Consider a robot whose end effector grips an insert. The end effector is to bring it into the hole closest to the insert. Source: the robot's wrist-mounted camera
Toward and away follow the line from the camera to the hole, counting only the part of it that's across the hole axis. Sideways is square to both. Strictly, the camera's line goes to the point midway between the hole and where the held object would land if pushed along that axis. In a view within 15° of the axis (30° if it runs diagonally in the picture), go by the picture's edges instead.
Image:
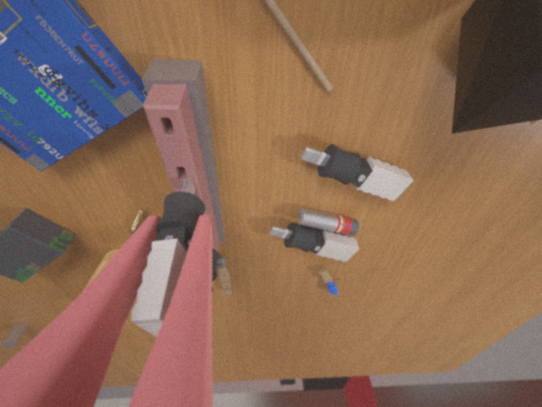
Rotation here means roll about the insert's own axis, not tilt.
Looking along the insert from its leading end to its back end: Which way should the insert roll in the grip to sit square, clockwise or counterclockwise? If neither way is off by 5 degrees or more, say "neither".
counterclockwise
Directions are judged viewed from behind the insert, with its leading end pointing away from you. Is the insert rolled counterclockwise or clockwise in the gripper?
counterclockwise
